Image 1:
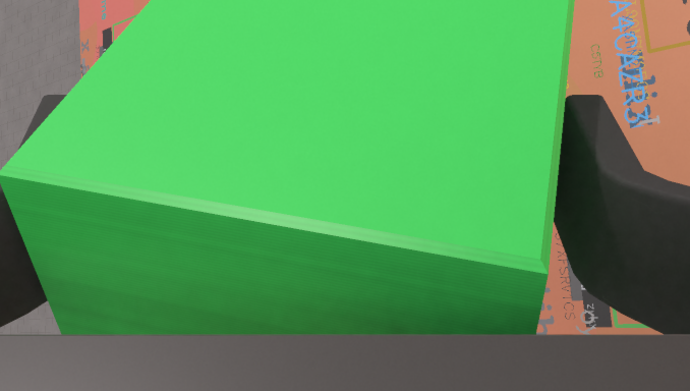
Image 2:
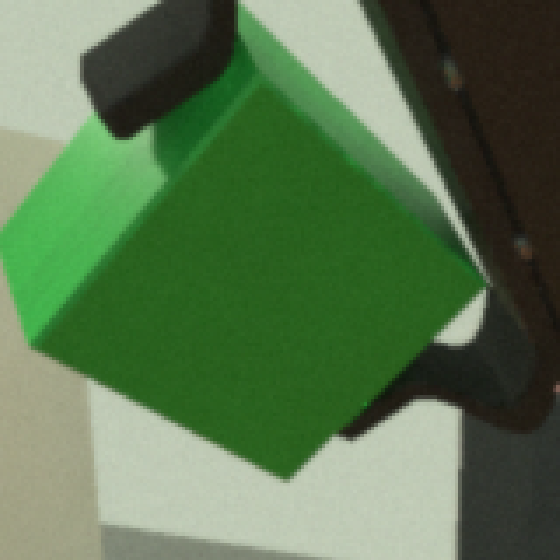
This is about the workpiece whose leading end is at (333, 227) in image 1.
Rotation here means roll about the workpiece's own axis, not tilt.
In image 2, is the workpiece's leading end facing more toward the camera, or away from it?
toward
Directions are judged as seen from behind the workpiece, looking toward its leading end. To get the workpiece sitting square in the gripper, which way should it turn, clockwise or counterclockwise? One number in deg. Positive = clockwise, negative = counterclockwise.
-17.3
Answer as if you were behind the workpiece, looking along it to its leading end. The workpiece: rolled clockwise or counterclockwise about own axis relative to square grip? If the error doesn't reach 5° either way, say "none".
clockwise
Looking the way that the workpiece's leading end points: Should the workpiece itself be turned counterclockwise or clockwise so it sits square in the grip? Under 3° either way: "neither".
counterclockwise
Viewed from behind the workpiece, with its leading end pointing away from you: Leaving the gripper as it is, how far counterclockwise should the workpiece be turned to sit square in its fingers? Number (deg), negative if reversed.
17.3
